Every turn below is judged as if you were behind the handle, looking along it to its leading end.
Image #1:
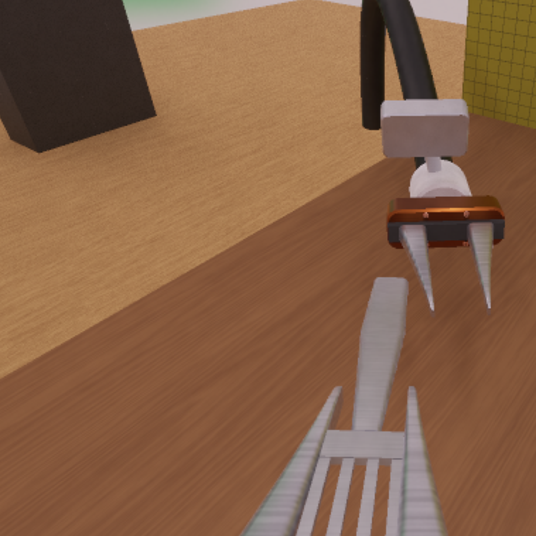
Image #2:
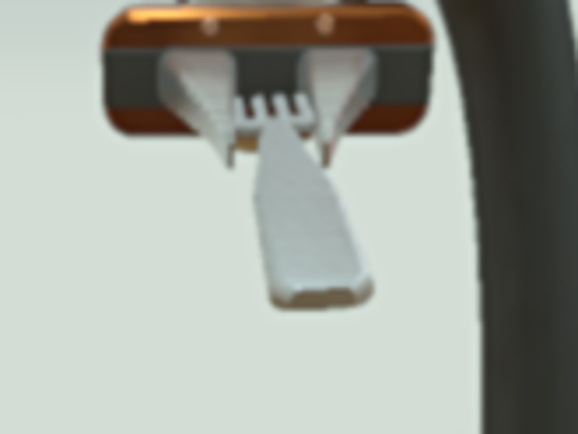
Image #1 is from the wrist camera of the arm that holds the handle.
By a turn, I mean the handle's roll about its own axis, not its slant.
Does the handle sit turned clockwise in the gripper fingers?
yes

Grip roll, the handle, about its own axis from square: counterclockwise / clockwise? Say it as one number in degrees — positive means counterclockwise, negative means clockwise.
-3
